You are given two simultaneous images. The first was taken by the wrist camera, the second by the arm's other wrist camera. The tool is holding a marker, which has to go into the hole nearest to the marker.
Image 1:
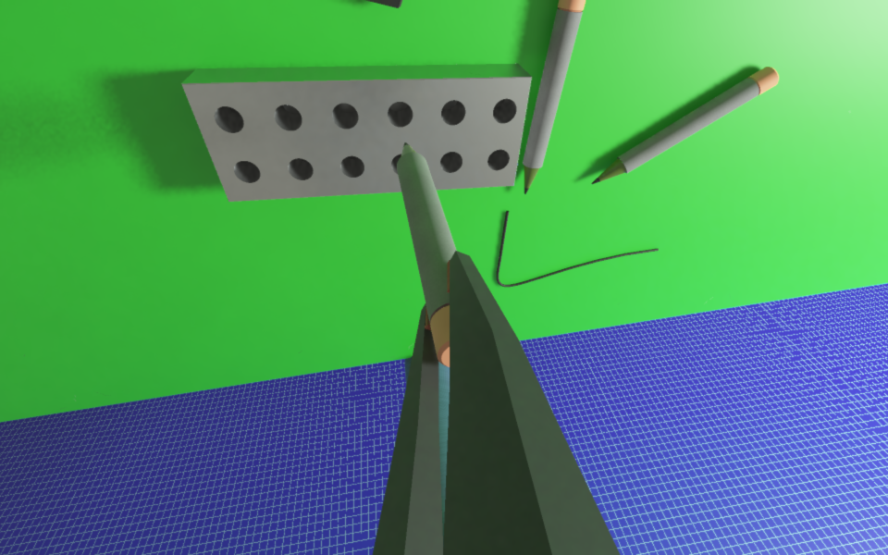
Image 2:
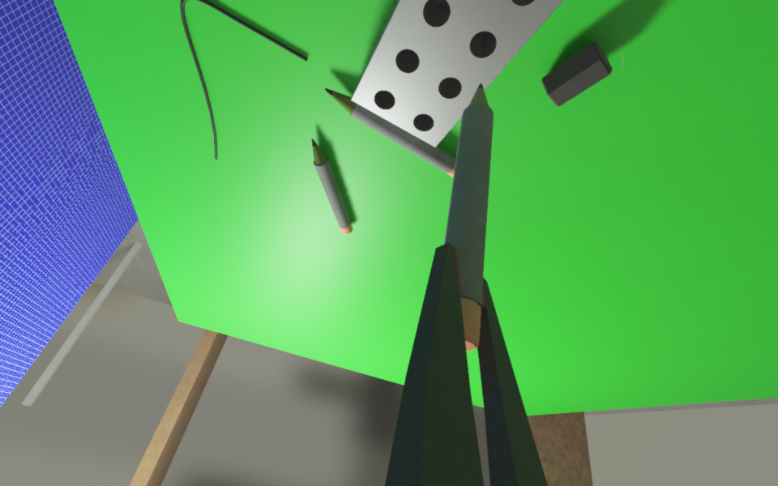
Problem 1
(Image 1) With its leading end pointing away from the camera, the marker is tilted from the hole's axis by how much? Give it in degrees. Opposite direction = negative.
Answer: -1
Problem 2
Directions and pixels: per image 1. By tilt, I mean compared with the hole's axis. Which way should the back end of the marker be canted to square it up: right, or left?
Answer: It should be canted left.
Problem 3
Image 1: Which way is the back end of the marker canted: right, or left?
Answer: It's canted right.
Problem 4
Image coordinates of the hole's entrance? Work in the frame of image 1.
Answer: [400, 114]
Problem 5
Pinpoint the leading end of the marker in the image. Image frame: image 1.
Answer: [405, 143]
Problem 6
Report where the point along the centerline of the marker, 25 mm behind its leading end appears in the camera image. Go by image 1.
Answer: [412, 166]
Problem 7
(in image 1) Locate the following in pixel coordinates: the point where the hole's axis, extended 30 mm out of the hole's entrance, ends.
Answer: [404, 135]
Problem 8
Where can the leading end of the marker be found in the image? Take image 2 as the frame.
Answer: [480, 84]
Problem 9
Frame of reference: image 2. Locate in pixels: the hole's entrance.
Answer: [482, 45]
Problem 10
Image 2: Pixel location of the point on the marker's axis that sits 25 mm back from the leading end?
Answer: [477, 116]
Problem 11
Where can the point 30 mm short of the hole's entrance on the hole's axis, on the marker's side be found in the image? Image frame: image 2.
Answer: [481, 74]
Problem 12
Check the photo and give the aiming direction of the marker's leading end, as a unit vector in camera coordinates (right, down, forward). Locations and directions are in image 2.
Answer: [0.20, -0.83, 0.52]
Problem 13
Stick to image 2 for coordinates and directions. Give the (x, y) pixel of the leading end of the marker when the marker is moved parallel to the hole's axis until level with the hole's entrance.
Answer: [483, 45]
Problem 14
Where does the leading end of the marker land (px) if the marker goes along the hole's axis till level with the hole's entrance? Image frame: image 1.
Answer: [400, 114]
